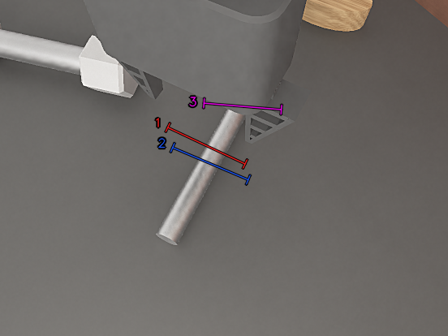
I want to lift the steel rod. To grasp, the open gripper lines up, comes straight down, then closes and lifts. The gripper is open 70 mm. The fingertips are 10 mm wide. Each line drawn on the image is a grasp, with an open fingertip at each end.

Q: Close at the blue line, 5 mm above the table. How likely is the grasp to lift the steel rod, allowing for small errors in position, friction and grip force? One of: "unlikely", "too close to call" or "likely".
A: likely
